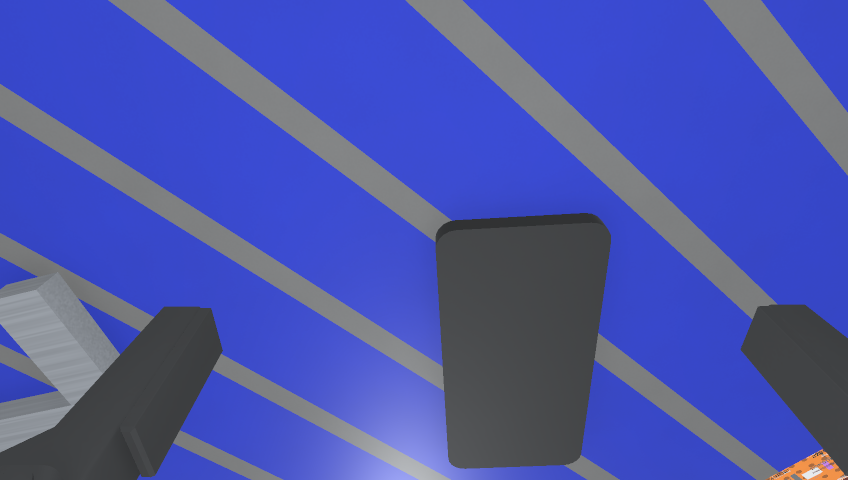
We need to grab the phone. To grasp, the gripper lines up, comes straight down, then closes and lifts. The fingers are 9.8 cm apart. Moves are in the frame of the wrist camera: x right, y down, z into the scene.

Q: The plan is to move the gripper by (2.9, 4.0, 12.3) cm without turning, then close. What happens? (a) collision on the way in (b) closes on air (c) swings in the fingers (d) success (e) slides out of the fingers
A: d

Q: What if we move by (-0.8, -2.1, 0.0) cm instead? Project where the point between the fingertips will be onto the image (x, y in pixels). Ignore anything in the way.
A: (438, 216)
